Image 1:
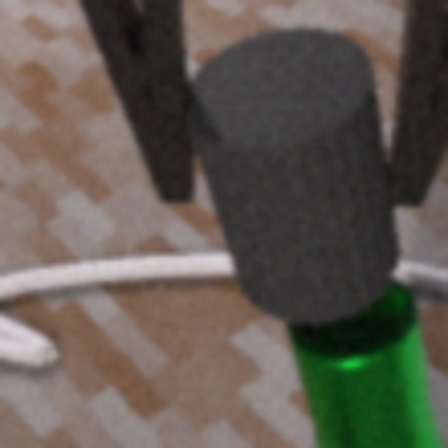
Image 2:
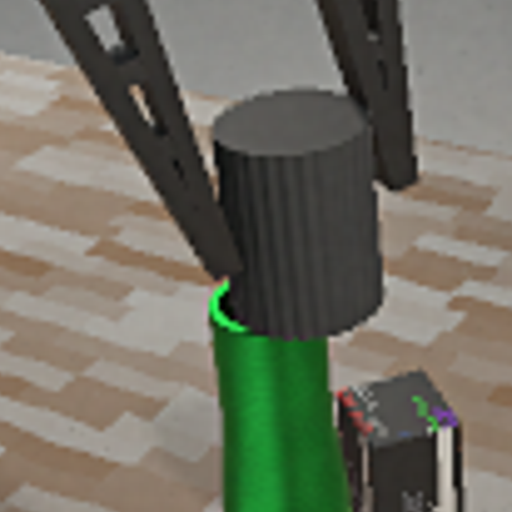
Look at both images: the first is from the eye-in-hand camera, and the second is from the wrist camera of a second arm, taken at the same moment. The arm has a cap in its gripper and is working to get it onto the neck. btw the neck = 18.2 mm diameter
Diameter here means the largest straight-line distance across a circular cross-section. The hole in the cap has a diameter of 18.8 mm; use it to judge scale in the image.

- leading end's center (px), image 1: [318, 261]
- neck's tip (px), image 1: [351, 314]
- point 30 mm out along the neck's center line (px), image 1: [313, 131]
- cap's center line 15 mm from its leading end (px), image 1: [298, 179]
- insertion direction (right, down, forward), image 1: [0.19, 0.64, 0.75]
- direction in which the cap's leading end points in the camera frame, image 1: [0.19, 0.60, 0.77]
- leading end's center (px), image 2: [308, 300]
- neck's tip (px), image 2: [265, 300]
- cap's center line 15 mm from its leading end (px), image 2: [299, 211]
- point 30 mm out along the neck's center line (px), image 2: [249, 126]
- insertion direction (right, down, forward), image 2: [0.04, 0.89, 0.45]
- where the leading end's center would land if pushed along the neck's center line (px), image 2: [310, 318]
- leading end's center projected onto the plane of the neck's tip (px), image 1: [321, 278]

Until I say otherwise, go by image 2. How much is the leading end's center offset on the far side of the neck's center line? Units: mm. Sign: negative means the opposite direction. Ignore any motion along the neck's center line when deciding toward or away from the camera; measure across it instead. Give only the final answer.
-5.9

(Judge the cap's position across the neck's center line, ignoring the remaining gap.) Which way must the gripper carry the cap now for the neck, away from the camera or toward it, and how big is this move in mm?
Away from the camera, 5.9 mm.
